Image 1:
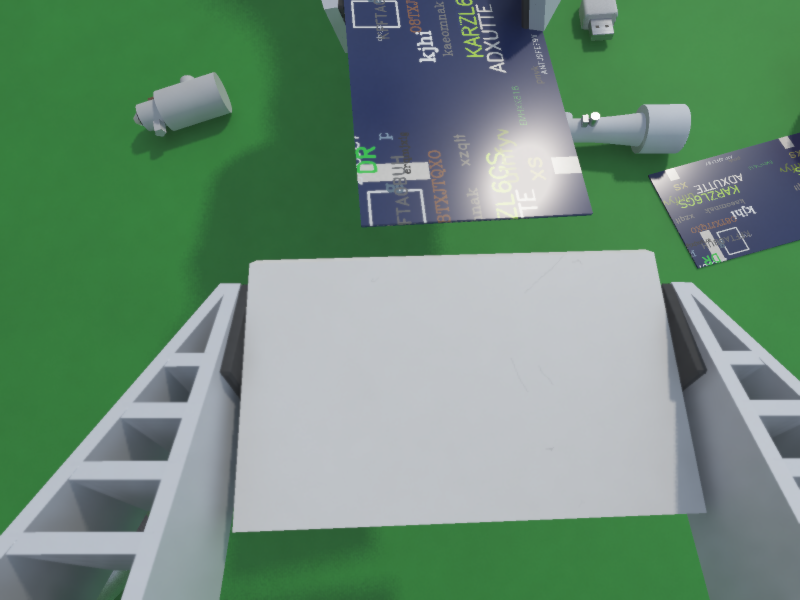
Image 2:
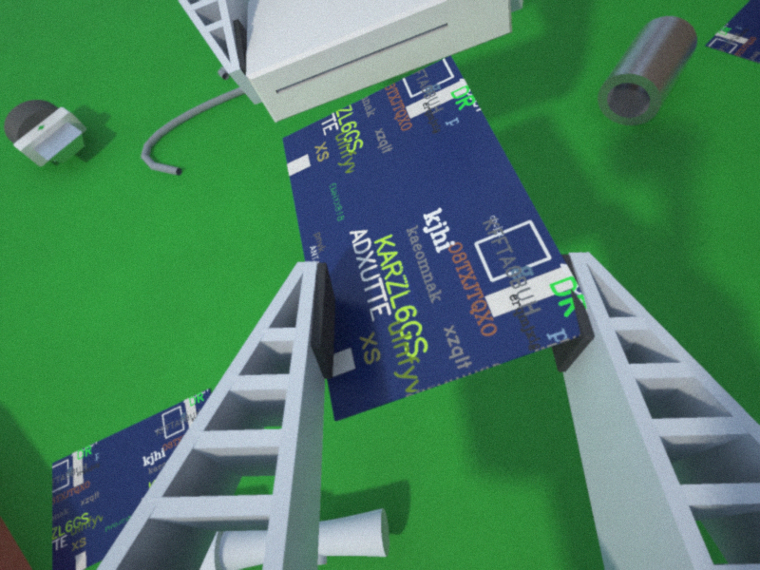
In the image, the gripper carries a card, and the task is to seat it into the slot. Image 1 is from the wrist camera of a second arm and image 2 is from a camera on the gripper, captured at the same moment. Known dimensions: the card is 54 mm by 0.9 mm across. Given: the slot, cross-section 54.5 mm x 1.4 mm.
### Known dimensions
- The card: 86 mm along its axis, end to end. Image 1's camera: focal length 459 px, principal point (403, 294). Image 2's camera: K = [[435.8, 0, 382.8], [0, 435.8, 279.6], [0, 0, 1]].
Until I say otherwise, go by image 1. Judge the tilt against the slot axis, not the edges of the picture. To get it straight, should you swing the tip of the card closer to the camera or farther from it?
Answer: farther
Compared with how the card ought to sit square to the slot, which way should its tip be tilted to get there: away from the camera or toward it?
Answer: Away from the camera
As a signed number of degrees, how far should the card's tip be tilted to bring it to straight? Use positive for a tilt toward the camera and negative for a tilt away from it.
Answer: -3°
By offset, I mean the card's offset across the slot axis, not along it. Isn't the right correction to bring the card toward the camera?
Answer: Yes
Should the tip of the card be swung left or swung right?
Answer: It should be swung left.
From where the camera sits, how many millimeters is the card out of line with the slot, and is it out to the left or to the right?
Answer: 1.0 mm, to the right
